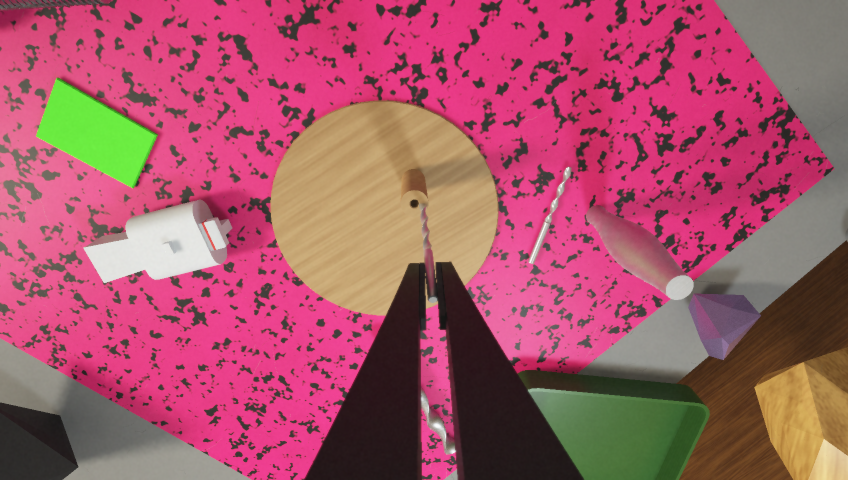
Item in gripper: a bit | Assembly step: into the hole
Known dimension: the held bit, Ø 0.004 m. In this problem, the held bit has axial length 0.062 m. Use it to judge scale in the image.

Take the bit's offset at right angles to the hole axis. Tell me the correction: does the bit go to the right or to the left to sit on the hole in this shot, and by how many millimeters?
To the left, 4.0 millimeters

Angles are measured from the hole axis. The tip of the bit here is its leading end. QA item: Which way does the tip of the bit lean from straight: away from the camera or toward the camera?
The tip leans 17.3° toward the camera.
